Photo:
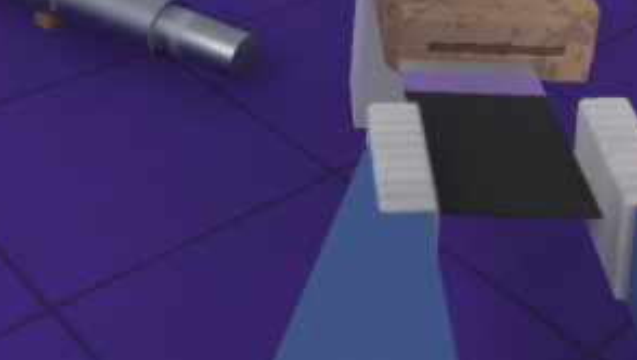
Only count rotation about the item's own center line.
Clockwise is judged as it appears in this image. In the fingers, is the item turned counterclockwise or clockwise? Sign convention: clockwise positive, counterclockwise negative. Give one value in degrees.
4
